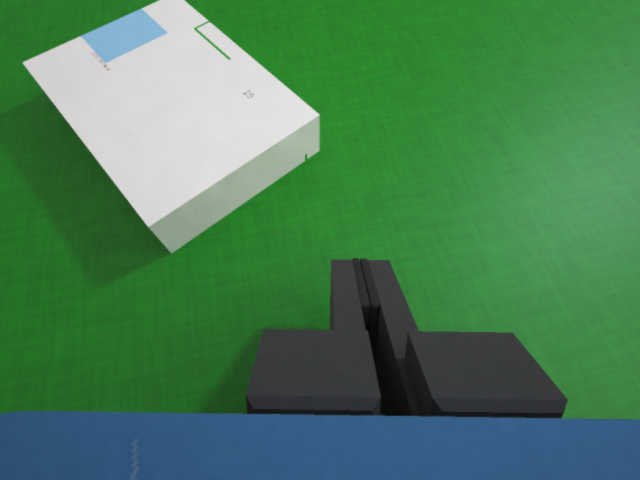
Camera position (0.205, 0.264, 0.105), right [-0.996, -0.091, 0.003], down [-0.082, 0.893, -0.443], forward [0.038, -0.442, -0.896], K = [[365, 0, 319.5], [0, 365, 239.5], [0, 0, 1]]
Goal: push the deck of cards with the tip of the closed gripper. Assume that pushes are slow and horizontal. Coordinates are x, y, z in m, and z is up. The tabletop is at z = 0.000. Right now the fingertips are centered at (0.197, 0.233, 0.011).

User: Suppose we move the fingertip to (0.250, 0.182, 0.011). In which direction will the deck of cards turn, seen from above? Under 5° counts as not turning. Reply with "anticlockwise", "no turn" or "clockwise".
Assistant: no turn

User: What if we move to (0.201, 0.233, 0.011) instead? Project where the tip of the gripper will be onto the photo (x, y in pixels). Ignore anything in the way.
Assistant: (345, 294)

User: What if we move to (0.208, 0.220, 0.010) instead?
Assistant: (322, 249)

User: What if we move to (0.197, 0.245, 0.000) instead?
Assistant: (352, 349)
